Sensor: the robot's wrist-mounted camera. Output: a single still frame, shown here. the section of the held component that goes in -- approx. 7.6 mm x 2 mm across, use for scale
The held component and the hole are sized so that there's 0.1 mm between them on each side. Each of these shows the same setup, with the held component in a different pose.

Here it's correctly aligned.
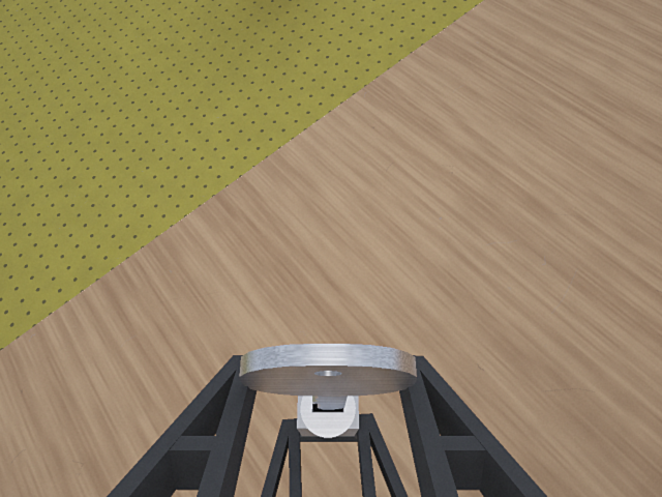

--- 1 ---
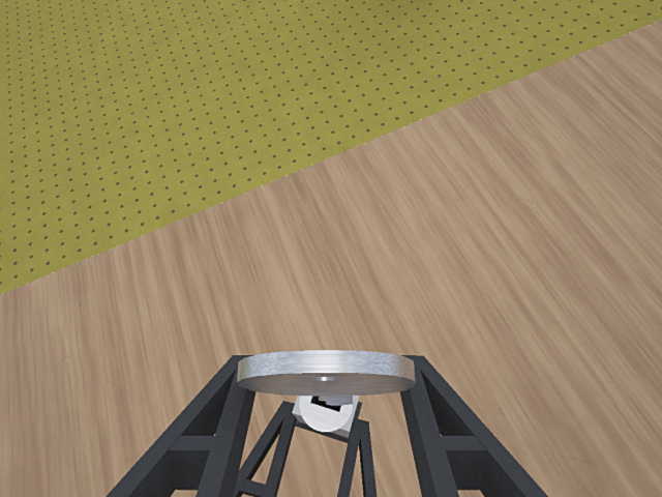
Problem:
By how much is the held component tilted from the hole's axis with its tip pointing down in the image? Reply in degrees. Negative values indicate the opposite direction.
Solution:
-1

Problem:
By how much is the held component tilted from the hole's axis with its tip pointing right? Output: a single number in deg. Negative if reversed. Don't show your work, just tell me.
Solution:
2

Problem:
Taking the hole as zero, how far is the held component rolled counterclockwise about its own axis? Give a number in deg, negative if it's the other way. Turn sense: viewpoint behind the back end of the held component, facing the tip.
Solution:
17

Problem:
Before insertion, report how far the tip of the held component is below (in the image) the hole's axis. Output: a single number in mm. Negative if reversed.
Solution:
0

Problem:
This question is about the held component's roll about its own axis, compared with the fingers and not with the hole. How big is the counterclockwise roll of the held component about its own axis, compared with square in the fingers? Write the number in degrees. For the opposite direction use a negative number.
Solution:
0

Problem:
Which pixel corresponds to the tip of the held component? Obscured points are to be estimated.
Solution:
(337, 401)

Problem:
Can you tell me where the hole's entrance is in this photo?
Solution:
(326, 403)

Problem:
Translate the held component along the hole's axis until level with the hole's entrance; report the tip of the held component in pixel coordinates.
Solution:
(337, 405)

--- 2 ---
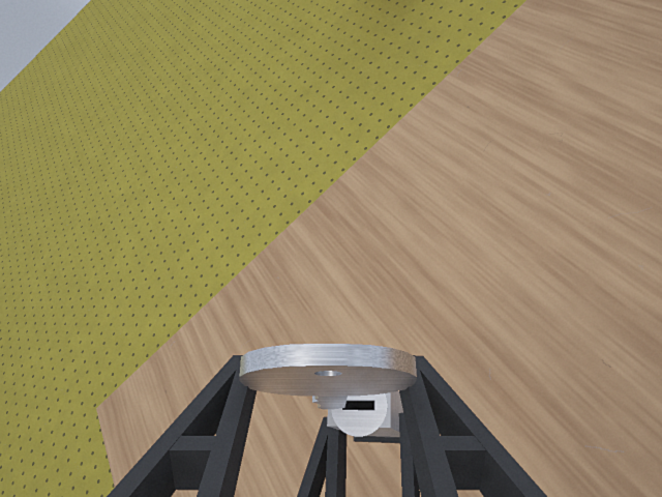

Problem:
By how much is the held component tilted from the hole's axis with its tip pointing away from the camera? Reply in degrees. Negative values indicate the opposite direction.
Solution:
18

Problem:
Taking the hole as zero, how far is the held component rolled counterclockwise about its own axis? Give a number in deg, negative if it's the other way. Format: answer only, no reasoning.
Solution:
3

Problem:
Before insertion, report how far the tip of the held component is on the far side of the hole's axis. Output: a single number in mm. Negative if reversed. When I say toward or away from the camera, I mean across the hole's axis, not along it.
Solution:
7

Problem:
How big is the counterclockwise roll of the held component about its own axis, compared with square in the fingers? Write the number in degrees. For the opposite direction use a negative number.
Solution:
0

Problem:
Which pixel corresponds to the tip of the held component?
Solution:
(328, 405)

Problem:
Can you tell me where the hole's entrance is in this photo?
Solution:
(358, 405)

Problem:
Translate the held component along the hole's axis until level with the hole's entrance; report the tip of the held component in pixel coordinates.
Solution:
(329, 405)

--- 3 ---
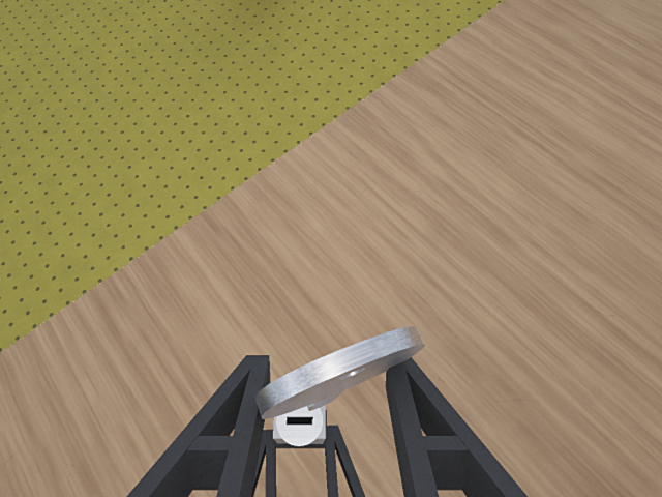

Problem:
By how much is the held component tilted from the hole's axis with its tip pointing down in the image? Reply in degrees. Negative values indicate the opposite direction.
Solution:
0

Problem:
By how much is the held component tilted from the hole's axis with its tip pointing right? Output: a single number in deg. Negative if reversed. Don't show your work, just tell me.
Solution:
-5

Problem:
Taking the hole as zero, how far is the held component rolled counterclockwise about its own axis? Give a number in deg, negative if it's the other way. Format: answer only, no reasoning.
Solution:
23

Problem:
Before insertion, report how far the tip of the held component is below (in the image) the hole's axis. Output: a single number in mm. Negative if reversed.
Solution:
-1

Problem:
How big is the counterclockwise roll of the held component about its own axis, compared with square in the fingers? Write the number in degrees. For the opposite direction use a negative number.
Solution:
23

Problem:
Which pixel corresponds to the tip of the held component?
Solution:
(315, 404)

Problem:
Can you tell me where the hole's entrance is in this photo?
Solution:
(299, 420)

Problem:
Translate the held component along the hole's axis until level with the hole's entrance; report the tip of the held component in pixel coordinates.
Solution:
(313, 418)

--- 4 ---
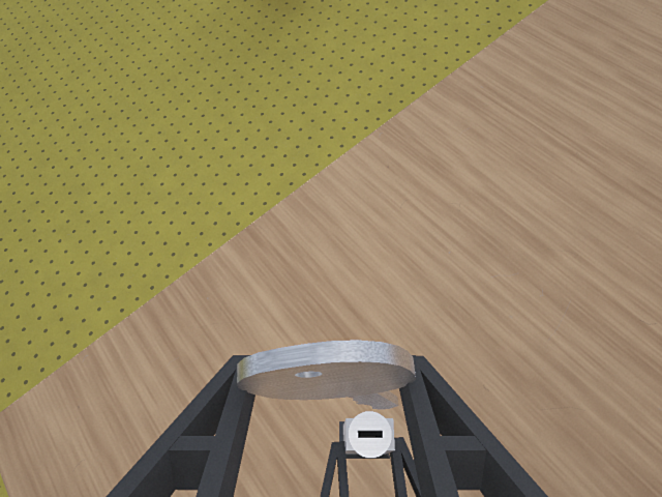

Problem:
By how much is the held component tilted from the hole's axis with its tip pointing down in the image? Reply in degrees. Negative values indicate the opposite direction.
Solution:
0

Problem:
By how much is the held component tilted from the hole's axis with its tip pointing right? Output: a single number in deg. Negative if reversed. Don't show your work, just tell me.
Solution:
20

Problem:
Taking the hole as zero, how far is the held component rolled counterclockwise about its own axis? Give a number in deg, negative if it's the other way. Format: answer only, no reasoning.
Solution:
4

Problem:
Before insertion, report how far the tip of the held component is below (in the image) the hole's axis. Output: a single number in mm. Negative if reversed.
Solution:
-3

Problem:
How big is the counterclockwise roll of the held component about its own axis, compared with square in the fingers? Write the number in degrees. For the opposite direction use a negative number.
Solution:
4

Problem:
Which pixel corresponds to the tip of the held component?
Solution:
(385, 404)

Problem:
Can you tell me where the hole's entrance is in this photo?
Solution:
(370, 434)

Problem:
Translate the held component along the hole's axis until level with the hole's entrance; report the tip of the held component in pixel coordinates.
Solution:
(370, 423)
